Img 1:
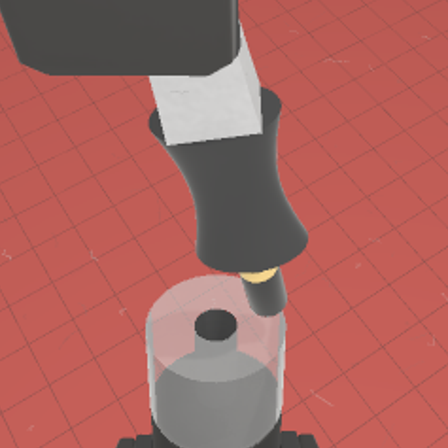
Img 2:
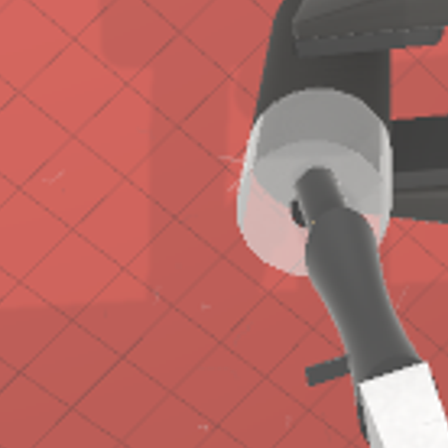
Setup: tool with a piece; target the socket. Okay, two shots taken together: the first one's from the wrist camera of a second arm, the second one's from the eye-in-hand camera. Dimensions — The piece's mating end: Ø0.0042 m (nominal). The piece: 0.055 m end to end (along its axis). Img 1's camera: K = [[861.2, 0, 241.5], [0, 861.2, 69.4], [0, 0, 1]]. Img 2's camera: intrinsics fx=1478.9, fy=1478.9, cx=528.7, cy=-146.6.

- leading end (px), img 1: (268, 300)
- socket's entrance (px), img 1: (215, 324)
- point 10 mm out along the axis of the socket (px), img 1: (215, 258)
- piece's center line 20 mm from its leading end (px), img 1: (236, 189)
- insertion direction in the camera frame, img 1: [-0.01, 0.86, 0.51]
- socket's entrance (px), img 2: (313, 209)
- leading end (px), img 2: (315, 184)
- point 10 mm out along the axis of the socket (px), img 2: (308, 262)
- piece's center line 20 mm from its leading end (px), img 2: (366, 320)
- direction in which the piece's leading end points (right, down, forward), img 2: [-0.35, -0.41, 0.84]
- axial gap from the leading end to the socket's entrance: 5.2 mm
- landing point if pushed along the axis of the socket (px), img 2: (317, 158)
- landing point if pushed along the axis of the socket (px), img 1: (267, 334)
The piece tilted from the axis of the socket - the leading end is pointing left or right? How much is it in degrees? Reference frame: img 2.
16.4° left
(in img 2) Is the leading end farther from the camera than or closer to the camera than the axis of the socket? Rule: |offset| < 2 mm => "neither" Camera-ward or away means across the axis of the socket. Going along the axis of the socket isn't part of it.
closer
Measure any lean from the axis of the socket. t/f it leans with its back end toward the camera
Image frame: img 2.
false
